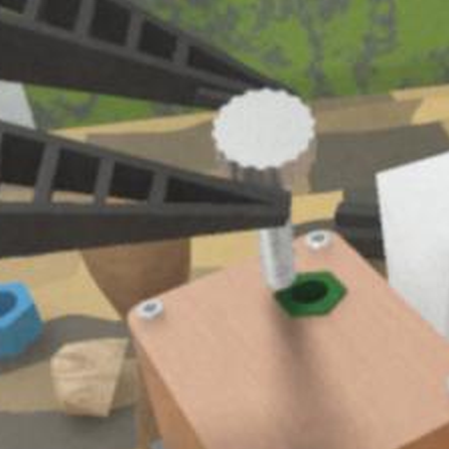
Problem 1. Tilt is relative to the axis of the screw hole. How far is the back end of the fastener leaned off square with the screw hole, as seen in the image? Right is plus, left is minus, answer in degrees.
2.8°
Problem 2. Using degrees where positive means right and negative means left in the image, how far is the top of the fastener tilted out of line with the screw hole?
2.8°
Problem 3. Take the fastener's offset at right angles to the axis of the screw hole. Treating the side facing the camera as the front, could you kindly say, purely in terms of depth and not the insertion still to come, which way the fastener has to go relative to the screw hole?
Toward the front
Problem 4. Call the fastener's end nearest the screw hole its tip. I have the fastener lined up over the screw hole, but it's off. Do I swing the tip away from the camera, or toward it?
Toward the camera.
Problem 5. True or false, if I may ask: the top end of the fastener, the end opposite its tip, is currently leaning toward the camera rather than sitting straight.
True
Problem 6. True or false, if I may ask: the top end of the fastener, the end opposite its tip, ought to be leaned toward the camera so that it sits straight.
False
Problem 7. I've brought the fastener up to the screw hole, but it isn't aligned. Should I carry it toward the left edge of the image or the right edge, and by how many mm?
The right edge, 6 mm
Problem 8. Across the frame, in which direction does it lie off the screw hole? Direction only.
left
